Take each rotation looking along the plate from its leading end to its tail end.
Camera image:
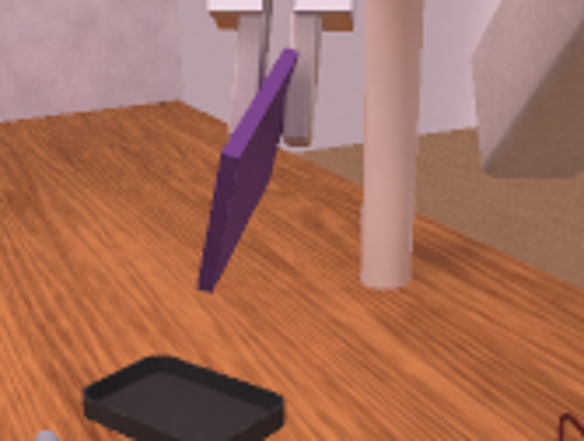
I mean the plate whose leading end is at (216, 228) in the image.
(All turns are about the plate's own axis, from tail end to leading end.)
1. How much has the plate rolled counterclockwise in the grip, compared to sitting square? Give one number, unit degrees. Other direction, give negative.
-12.3
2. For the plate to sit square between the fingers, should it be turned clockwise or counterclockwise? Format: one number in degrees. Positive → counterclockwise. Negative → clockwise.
12.3
